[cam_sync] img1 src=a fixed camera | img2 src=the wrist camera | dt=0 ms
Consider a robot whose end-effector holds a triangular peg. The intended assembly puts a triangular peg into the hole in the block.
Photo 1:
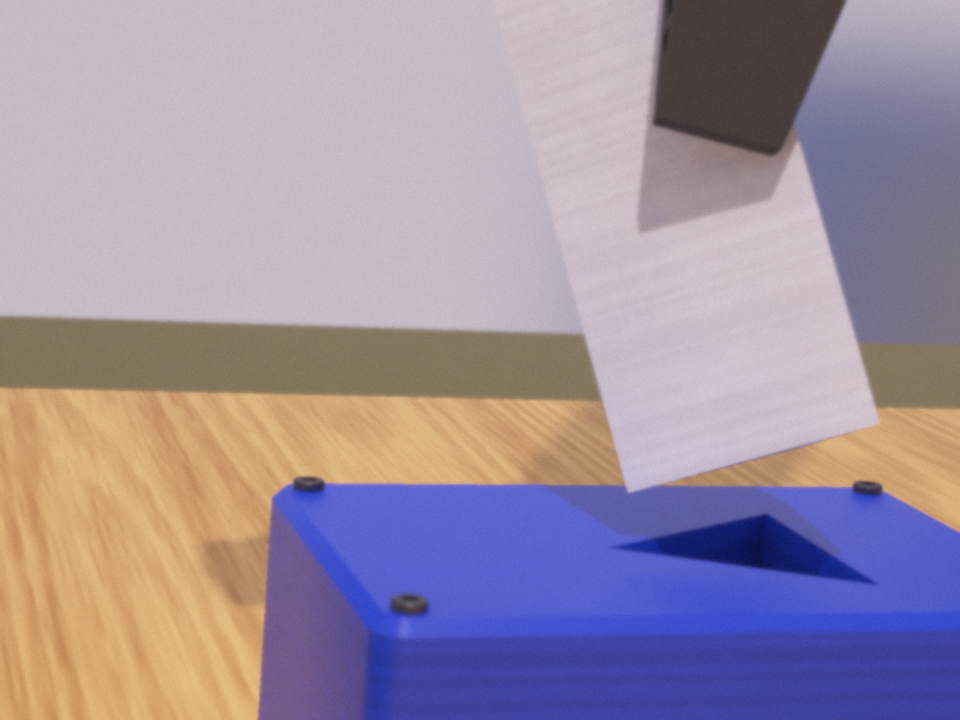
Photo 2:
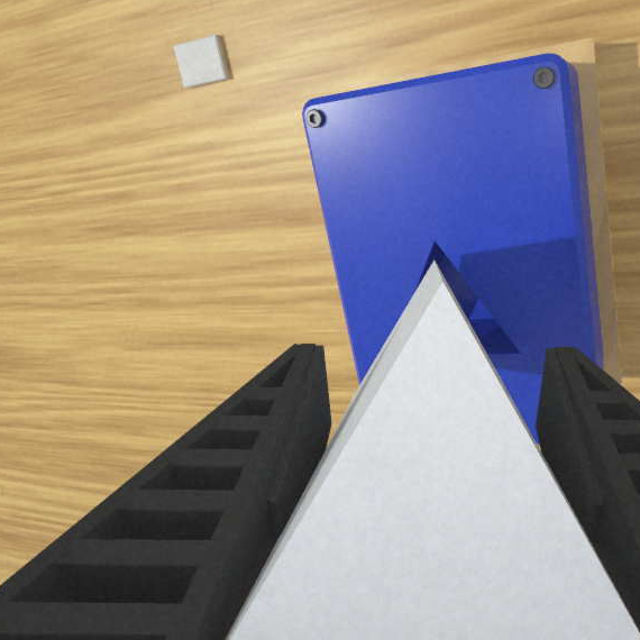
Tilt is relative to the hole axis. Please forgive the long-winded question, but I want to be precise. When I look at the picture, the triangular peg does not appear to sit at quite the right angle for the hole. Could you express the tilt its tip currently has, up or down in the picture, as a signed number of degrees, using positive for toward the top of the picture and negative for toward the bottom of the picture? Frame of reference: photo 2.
-17°
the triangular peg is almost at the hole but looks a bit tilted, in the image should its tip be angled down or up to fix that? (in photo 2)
its tip should be angled up.
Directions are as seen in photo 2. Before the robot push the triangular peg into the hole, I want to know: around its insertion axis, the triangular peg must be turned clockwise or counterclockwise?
Counterclockwise
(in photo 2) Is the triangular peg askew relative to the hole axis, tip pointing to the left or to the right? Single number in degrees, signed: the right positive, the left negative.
-17
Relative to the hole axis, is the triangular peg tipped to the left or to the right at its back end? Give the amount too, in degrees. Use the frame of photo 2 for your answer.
17 degrees right
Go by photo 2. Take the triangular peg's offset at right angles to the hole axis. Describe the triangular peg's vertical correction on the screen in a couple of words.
Move it up
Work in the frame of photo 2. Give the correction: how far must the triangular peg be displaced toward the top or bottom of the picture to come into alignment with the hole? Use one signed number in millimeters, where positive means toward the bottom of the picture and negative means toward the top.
-1.5 mm
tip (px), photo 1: (770, 454)
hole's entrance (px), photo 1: (750, 547)
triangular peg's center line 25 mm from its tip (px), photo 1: (724, 291)
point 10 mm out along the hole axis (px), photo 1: (757, 482)
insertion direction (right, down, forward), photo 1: [-0.08, 0.98, 0.18]
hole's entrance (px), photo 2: (447, 317)
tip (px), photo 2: (433, 345)
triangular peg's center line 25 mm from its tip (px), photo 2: (433, 366)
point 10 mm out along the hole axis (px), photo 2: (436, 332)
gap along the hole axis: 14.2 mm
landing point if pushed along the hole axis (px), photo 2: (448, 322)
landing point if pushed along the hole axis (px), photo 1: (760, 547)
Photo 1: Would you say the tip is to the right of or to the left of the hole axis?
right
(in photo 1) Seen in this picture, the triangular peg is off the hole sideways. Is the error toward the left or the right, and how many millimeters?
Toward the right, 1.4 mm
